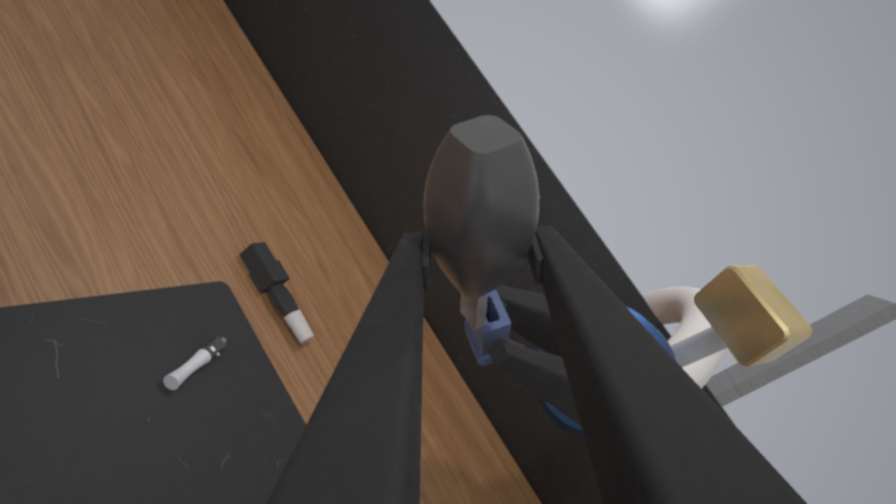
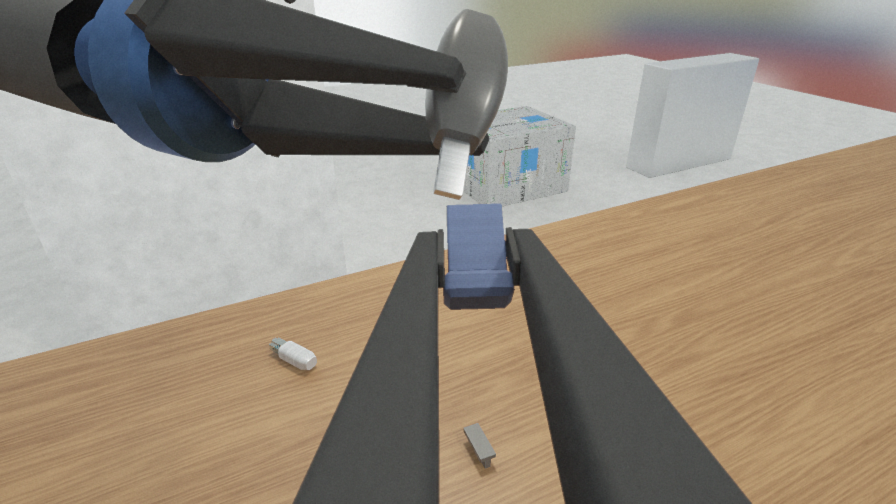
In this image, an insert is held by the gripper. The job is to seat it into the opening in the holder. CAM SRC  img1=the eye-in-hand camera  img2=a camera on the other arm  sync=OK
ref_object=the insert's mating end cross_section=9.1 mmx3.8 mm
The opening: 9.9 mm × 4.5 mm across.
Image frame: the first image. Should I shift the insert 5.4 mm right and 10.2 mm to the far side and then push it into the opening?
No. Tilt the insert's back end 12° to the near side, pivoting on its tip. Turn it 14° clockwise, as seen from its back end. Then make that move, and push it straight in.
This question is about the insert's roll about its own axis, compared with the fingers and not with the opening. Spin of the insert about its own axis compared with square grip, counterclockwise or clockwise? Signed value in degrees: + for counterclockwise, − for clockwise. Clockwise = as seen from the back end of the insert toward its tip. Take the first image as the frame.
31
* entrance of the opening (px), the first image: (489, 309)
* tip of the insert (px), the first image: (472, 318)
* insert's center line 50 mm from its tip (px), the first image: (481, 193)
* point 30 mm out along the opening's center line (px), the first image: (492, 261)
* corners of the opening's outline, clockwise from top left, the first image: (478, 299), (490, 295), (500, 319), (488, 323)
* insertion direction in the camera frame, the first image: [0.03, 0.56, 0.82]
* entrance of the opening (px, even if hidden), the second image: (473, 213)
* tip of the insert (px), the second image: (447, 194)
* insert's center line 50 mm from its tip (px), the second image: (468, 65)
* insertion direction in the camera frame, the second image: [0.03, 0.90, -0.44]
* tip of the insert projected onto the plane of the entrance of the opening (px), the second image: (448, 229)
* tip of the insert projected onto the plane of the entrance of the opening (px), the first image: (472, 334)
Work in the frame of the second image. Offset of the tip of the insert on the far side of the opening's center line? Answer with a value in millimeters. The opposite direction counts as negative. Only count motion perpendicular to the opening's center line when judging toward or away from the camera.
8.8
